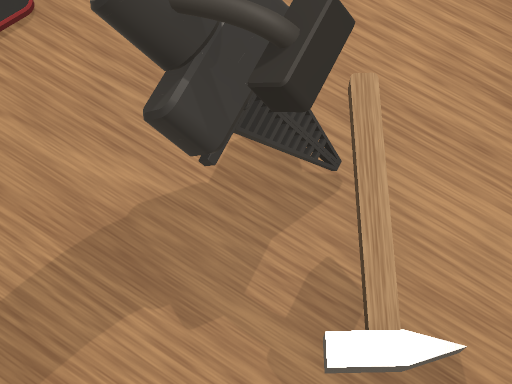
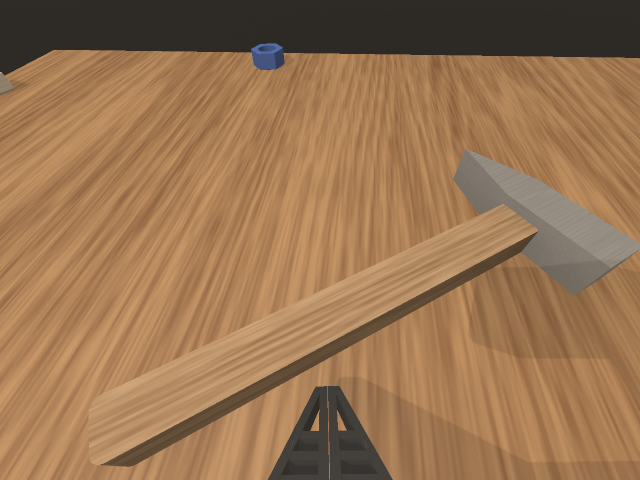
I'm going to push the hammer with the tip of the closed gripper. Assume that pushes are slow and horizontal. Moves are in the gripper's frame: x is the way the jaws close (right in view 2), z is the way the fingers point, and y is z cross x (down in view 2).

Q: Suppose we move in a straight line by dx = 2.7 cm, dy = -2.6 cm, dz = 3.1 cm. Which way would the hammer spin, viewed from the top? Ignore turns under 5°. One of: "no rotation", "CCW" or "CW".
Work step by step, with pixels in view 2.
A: The push goes from [327, 392] to [394, 278].
In view 2, it goes mostly up.
The center of mass is at [516, 229].
The push's line passes left of the center of mass.
Pushing up, left of the center of mass, turns it clockwise.
Answer: CW

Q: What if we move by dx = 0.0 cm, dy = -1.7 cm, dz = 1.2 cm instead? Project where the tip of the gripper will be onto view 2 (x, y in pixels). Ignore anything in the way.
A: [326, 323]

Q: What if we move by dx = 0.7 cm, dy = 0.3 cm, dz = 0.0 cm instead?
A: [351, 401]

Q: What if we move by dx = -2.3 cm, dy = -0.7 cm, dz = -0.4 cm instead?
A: [249, 379]

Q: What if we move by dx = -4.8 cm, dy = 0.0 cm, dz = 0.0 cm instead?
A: [172, 395]
